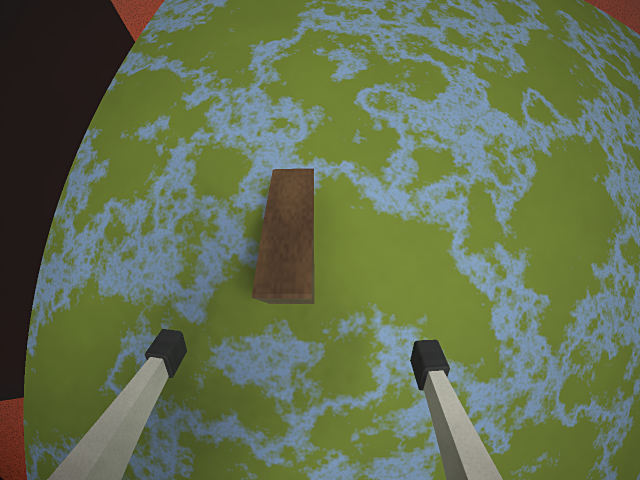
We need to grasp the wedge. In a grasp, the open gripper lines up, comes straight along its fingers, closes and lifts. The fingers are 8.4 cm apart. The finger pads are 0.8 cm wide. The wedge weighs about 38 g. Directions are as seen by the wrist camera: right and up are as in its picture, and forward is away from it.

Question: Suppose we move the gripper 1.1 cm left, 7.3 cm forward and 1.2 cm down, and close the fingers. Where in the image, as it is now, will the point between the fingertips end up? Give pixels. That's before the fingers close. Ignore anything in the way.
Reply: (286, 328)

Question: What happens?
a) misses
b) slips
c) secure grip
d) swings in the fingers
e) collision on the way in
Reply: a
